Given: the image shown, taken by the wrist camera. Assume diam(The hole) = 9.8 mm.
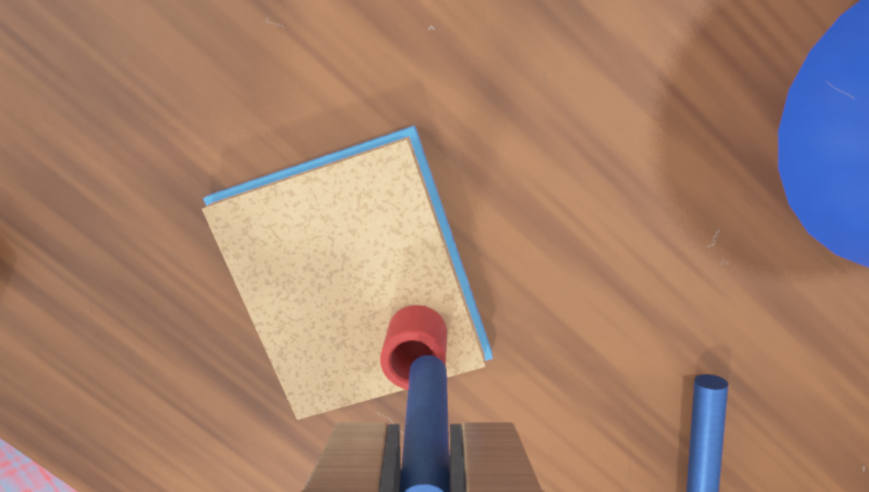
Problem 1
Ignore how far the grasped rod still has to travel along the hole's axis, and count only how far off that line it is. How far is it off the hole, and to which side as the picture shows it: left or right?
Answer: 4 mm to the right
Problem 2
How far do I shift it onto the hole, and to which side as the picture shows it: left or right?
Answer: 4 mm to the left
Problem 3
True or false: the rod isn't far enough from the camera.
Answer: False
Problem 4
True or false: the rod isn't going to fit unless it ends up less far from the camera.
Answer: True
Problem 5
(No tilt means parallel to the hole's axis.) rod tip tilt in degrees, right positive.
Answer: -2
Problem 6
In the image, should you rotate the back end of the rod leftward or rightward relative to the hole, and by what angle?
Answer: Leftward, 2°
